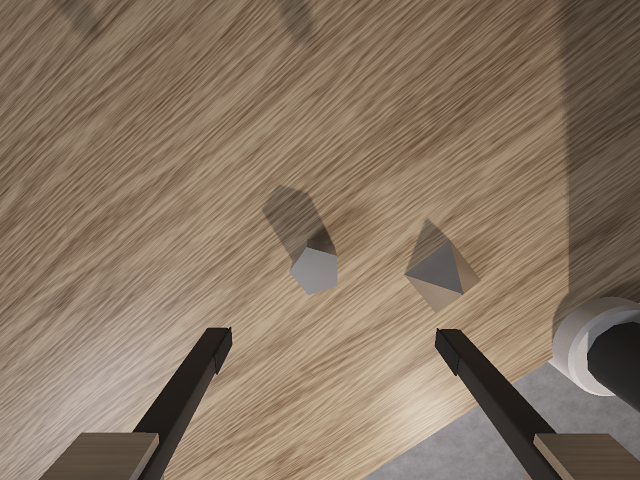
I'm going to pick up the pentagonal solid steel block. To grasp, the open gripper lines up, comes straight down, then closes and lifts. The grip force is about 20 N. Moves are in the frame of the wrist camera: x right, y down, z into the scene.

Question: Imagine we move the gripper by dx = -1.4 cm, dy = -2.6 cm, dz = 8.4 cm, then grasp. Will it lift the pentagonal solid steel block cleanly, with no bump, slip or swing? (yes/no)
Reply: yes

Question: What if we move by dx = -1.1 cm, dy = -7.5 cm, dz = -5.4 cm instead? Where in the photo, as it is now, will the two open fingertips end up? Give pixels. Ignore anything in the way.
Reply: [146, 162] and [468, 167]

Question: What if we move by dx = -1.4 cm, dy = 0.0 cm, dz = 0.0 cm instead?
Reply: [204, 335] and [408, 337]
